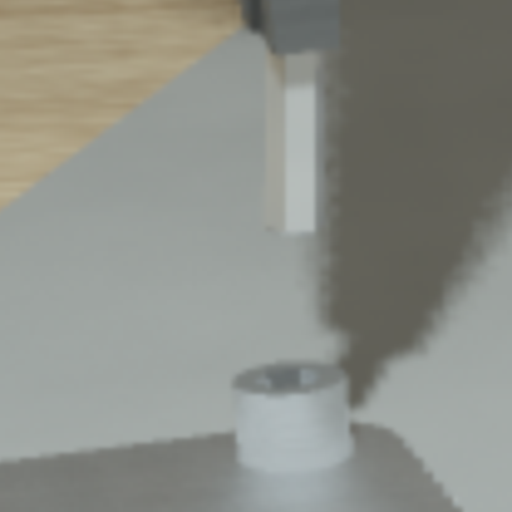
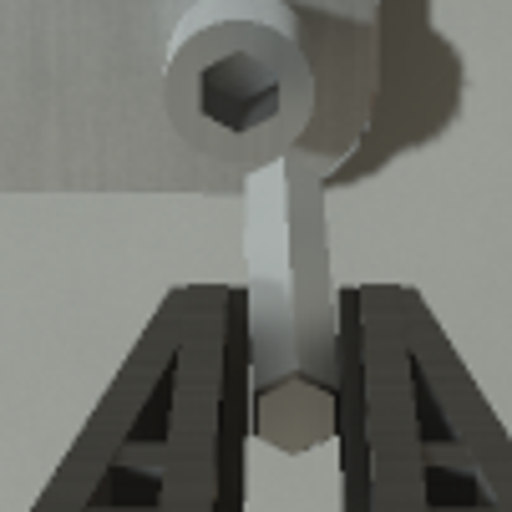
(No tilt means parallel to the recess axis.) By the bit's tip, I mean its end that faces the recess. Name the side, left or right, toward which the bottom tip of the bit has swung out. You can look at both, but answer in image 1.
left
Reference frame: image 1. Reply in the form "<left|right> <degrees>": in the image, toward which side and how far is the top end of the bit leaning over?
right 5
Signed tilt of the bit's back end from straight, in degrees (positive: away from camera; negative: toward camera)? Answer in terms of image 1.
+3°
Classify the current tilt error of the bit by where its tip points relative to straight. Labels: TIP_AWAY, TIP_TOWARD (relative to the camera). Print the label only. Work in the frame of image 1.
TIP_TOWARD
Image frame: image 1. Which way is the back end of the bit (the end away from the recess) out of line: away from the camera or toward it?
Away from the camera
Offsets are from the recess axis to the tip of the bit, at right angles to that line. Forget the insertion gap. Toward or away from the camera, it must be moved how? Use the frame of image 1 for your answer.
Toward the camera
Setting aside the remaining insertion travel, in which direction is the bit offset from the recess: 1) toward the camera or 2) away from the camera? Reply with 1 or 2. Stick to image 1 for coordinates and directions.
2
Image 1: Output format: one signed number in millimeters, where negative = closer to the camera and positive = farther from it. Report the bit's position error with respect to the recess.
4
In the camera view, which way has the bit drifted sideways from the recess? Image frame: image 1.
To the right
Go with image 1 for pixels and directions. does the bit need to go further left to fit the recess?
yes
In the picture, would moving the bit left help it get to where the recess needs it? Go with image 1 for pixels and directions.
Yes
